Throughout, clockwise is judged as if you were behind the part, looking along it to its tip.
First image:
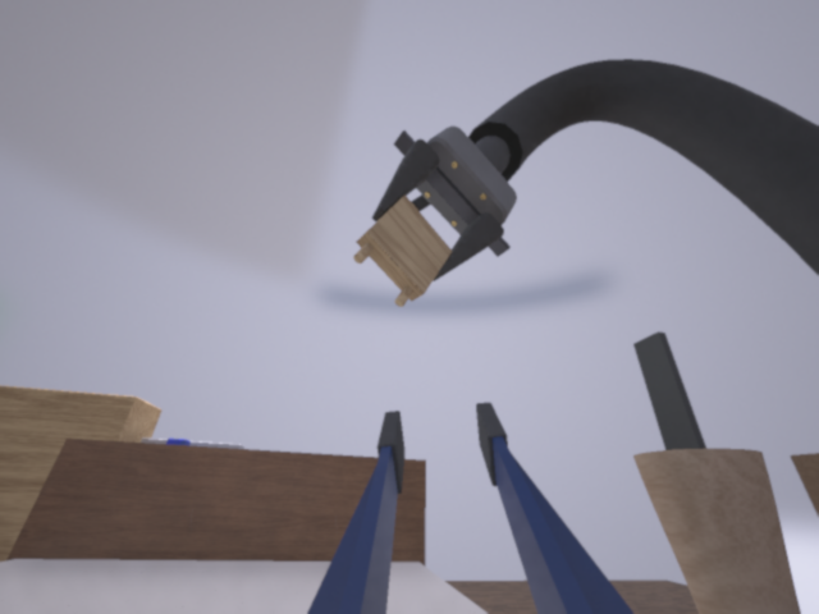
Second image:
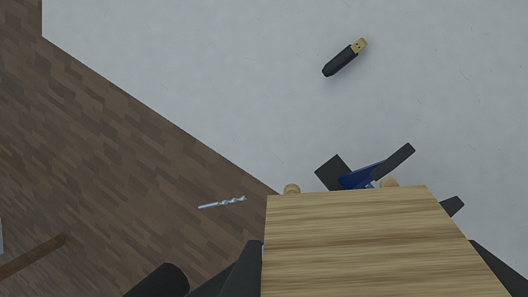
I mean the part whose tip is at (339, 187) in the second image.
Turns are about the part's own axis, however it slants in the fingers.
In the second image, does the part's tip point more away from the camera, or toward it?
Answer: Away
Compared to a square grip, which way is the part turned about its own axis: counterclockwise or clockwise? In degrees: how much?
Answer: Counterclockwise, 5°
